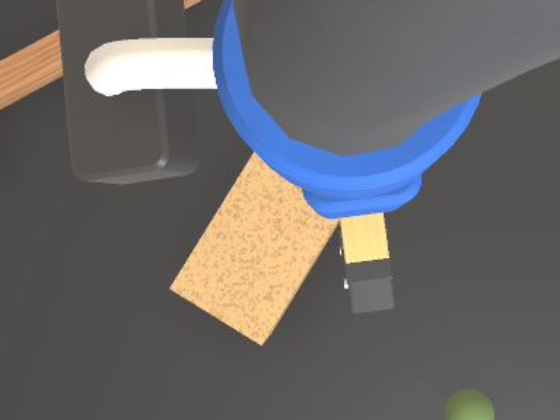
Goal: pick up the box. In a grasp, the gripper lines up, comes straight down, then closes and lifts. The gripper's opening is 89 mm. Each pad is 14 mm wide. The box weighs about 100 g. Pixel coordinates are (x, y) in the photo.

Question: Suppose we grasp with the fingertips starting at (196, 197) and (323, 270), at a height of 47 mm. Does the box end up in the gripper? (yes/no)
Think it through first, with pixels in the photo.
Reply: Way in: clear.
The fingers overlap it by 7 mm from their tips.
Width at the pads: 64 mm
Once gripped, the pads press on it head-on.
Weight: about 100 g
Center of mass: (272, 231), 5 mm horizontally from the middle of where it's gripped
The pads can hold that.
Answer: yes
